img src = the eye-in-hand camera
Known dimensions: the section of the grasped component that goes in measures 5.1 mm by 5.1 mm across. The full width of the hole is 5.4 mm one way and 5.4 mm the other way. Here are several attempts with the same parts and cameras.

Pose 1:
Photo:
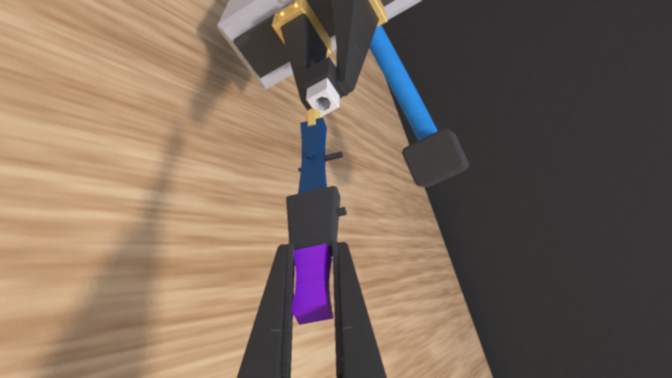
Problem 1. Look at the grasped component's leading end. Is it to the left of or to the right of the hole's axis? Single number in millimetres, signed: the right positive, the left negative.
-3
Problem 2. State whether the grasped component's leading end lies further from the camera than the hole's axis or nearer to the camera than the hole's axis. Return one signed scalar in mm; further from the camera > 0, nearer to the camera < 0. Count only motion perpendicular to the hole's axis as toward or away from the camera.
-3
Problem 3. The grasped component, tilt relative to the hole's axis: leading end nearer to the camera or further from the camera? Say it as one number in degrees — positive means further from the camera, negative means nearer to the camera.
-6
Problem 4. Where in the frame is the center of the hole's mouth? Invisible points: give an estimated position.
(322, 103)
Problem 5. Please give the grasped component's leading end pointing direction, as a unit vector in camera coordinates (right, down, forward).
[-0.03, -0.67, 0.74]

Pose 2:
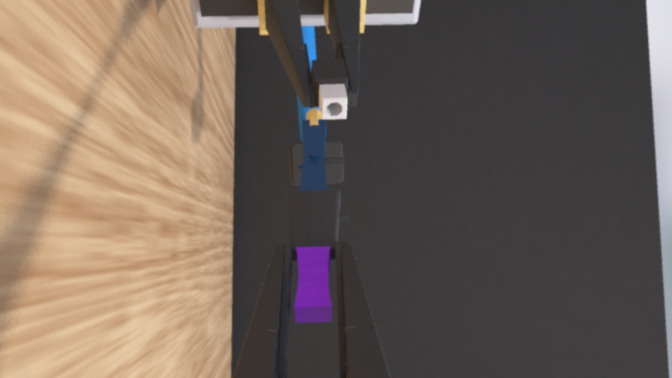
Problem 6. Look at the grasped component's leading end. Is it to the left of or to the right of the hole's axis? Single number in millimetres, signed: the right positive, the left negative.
-7
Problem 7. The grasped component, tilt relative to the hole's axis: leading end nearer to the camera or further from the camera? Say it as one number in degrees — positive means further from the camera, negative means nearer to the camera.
1
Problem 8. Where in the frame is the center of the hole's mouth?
(334, 109)
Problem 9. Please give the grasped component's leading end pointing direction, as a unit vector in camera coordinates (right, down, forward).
[-0.03, -0.67, 0.74]

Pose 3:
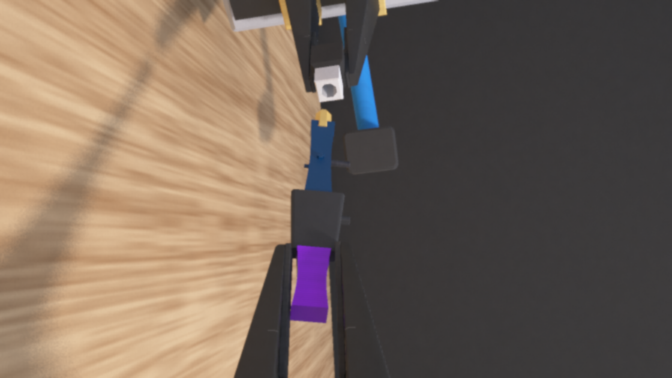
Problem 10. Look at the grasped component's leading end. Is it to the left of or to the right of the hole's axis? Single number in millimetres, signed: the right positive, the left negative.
-2
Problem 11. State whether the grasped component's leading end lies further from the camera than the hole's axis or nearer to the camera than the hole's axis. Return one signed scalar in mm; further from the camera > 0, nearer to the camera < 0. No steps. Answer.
3
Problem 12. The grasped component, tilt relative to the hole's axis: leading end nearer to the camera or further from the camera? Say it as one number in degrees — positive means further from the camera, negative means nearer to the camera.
0
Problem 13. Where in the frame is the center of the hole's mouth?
(328, 90)
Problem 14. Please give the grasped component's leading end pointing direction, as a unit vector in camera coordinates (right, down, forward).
[0.02, -0.67, 0.74]

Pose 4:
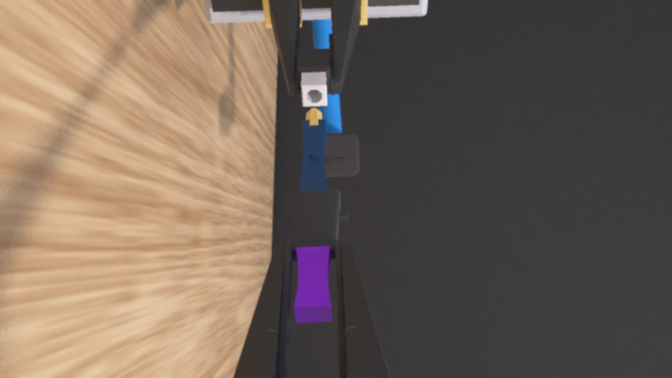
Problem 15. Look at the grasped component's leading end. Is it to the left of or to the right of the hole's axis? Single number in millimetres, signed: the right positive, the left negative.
0
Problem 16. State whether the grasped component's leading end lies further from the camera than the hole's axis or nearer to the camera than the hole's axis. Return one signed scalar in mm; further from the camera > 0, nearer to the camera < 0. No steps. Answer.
0
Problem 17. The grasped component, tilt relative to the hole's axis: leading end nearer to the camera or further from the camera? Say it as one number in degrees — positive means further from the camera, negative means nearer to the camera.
0
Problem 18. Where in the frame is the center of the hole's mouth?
(314, 96)
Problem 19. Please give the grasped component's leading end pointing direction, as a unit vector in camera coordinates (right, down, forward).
[-0.03, -0.67, 0.74]

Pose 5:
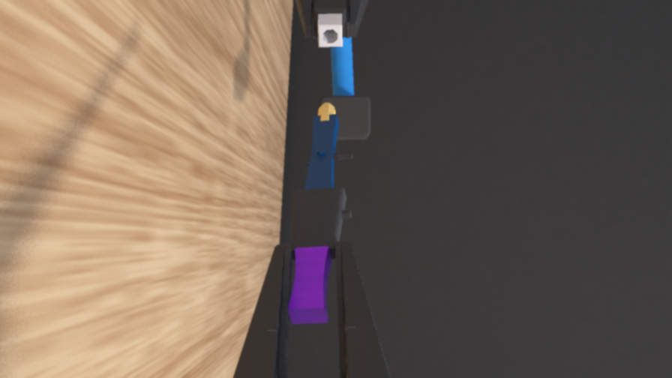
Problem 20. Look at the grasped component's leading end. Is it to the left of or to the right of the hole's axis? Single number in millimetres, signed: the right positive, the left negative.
0
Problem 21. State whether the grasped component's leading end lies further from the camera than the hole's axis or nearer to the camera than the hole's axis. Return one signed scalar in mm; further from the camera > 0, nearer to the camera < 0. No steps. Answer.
10
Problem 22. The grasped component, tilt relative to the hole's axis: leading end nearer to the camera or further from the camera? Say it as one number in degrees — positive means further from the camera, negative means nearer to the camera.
-1
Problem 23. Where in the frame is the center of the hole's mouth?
(330, 36)
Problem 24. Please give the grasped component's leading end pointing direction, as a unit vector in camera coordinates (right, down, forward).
[0.04, -0.70, 0.71]
